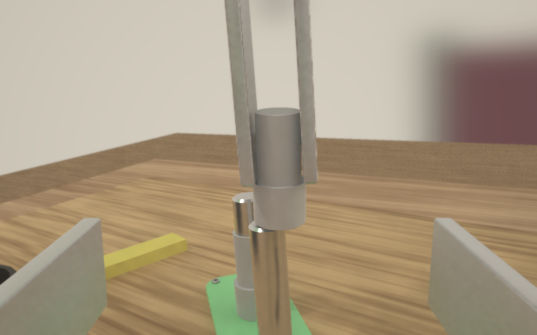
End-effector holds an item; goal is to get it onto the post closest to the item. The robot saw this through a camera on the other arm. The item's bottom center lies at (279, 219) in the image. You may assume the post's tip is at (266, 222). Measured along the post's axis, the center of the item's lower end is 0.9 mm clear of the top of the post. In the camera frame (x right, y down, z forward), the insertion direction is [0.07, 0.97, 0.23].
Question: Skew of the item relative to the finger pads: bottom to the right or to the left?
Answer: Left

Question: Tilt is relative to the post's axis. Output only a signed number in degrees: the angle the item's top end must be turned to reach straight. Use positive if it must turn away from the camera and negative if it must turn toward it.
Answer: 3.9

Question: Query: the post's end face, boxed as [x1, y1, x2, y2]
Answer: [251, 217, 281, 228]

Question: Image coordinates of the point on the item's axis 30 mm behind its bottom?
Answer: (278, 134)

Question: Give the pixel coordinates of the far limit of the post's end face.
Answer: (266, 217)

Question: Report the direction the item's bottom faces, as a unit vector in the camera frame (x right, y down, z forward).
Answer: [0.03, 0.95, 0.30]

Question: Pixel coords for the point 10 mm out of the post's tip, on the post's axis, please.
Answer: (264, 194)

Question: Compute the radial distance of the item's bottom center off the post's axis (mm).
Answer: 4.7 mm
